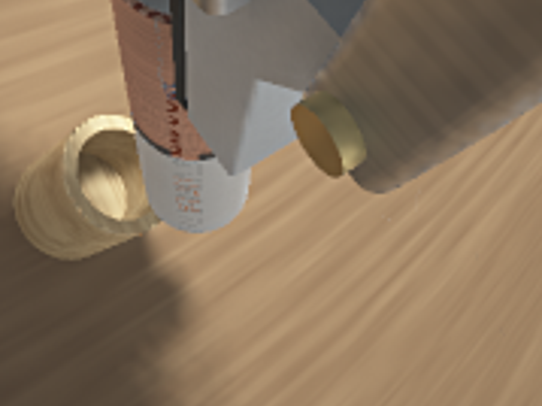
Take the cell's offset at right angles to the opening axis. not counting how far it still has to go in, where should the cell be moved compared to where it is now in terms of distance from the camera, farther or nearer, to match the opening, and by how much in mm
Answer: nearer, 2.1 mm
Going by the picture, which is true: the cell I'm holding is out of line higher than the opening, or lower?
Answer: lower
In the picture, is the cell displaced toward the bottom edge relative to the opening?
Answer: Yes
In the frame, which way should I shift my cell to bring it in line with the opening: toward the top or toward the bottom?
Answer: top
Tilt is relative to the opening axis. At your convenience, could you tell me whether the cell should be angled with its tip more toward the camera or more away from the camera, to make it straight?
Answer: Toward
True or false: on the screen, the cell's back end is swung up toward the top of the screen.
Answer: True
